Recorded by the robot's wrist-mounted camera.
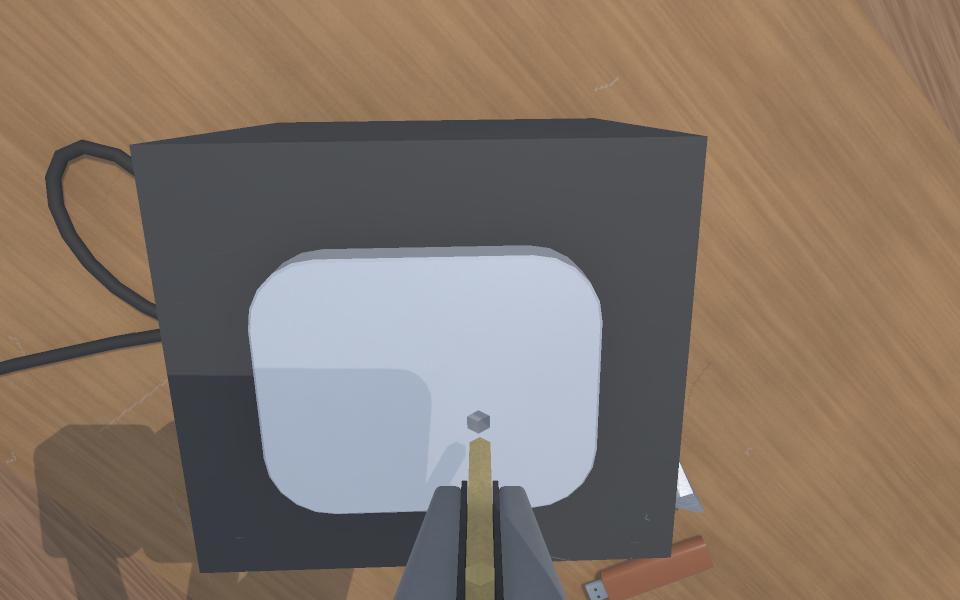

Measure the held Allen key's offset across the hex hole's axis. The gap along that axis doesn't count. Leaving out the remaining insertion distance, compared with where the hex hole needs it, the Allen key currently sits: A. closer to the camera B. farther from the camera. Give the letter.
A
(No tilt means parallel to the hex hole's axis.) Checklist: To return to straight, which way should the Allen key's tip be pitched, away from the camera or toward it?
The tip should be pitched 2° away from the camera.
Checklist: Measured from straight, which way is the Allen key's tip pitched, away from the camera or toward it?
The tip is pitched 2° toward the camera.
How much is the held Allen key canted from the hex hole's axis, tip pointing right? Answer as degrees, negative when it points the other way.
2
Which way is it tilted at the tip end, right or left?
right
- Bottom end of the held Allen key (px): (480, 446)
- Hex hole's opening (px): (478, 422)
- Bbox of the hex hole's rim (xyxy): [467, 410, 489, 433]
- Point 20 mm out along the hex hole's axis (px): (482, 483)
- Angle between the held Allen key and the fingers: 0 degrees
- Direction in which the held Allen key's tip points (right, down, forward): [0.00, -0.33, 0.95]
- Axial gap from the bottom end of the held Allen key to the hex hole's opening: 12.6 mm
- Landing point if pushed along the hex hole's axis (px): (477, 411)
